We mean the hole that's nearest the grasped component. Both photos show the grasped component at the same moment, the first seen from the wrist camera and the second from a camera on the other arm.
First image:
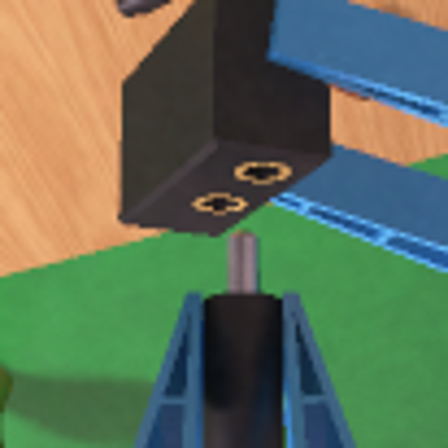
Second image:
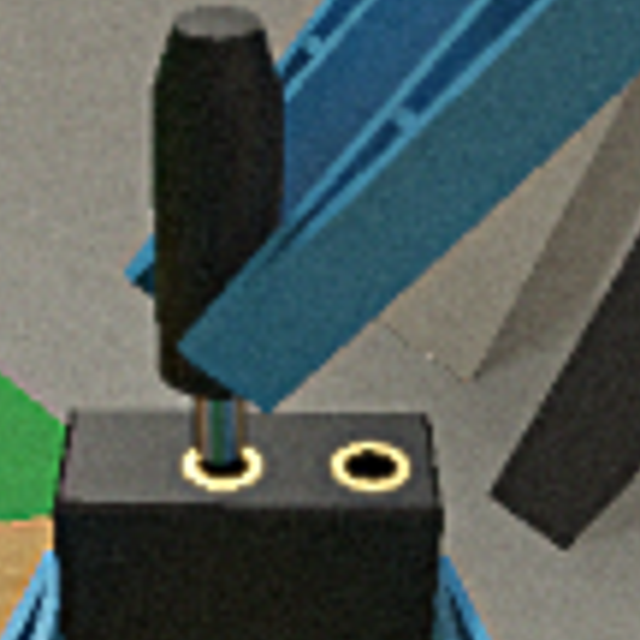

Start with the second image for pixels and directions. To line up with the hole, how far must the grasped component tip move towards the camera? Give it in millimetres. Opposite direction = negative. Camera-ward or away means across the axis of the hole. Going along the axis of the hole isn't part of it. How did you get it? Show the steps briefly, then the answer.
The second image: tip at [219, 453], hole at [222, 464]
The first image: tip at [242, 234], hole at [219, 203]
Let g be the gap along the axis, d the offset away from the second image's camera, and s the offset to the right in the second image
s ≈ -0.4 mm
In the second image it looks 1.1 mm out along the axis: 0.8 g + 0.6 d = 1.1
In the first image it looks 3.6 mm across the axis (right is positive): -0.93 d + 0.38 s = 3.6
Solving: g = 4.4 mm, d = -4.0 mm
Final answer: -4.0

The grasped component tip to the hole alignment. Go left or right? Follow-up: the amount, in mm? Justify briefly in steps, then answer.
Tip at [219, 453], hole at [222, 464]
Gap along the axis ≈ 4.5 mm
Pushed straight in, it lands at [219, 487]
Its miss has a component of 3.8 px left
Scale that way ≈ 9.33 px/mm
Offset = 3.8 / 9.33 = 0.4 mm
Final answer: Right, 0.4 mm

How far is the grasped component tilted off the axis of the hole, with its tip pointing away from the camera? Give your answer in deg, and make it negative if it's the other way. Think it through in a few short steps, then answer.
If it were straight, the grasped component would be seen about 54° from end-on
It's seen about 54° from end-on
Its back end leans 54 - 54 = 0°
Final answer: 0

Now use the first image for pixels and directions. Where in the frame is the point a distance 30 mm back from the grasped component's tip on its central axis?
[243, 421]

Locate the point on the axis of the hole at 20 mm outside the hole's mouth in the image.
[220, 326]

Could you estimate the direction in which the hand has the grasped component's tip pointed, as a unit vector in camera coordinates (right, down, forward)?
[-0.01, -0.90, 0.43]

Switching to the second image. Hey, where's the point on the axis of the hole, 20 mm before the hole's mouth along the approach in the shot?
[223, 305]

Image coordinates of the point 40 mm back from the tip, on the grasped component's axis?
[217, 99]

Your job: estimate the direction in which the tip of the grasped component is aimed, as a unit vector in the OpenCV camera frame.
[-0.01, 0.89, 0.46]

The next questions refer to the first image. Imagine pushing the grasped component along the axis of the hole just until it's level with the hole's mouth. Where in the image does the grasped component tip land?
[242, 207]

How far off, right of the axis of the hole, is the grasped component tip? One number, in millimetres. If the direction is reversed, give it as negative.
+3.6

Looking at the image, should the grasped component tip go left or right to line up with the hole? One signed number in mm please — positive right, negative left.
-3.6
